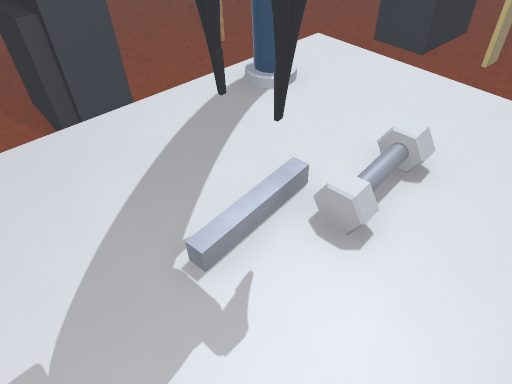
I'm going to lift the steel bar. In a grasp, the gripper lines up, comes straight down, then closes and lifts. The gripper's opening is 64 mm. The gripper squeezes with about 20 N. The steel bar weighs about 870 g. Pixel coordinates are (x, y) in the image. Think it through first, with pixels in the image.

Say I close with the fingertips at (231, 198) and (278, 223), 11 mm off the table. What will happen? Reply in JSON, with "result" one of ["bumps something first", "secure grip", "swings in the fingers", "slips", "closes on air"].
Way in: clear.
The fingers overlap it by 17 mm from their tips.
Width at the pads: 23 mm
Once gripped, the pads press on it head-on.
Weight: about 870 g
Center of mass: (253, 208), 1 mm horizontally from the middle of where it's gripped
The pads can hold that.
Answer: {"result": "secure grip"}
